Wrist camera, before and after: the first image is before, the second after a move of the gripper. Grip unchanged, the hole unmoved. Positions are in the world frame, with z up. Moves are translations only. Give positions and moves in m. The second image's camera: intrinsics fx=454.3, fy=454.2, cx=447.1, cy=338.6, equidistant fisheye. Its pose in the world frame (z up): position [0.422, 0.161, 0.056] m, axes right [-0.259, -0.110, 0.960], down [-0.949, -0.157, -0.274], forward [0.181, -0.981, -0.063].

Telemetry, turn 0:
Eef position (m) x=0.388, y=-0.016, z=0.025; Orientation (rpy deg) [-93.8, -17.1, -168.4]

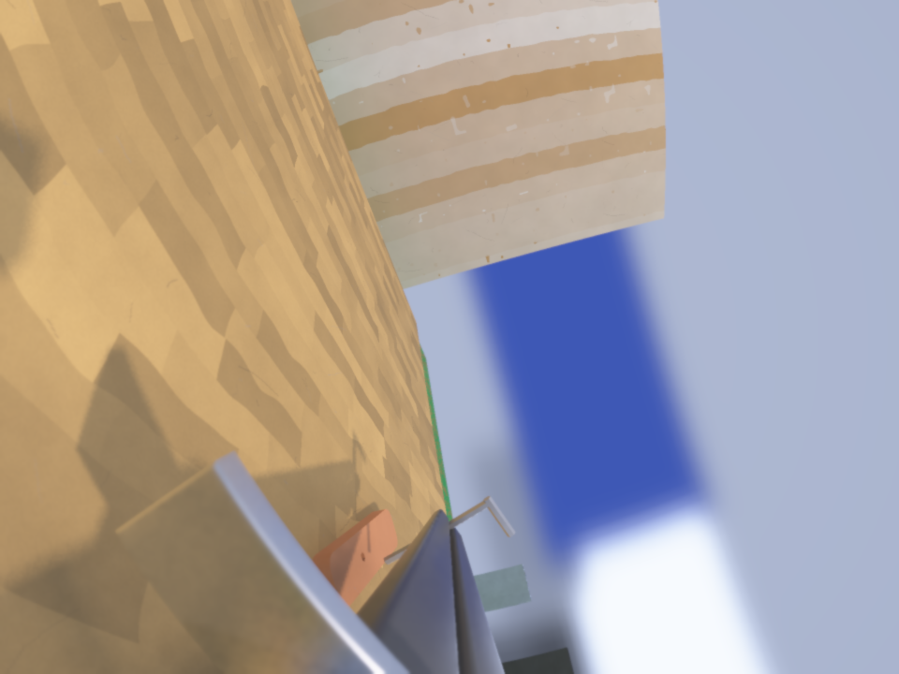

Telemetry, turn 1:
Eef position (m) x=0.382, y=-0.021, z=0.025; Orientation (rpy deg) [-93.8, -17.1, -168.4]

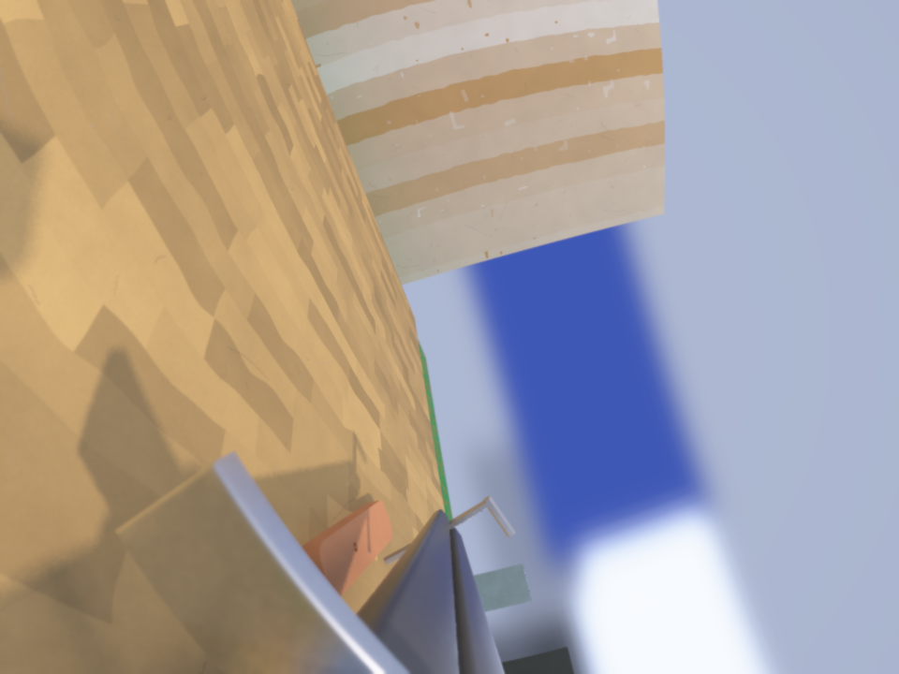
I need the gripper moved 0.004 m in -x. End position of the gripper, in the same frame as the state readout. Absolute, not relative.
x=0.378, y=-0.021, z=0.025
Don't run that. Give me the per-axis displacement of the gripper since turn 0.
x=-0.006, y=-0.005, z=0.000
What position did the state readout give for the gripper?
x=0.382, y=-0.021, z=0.025
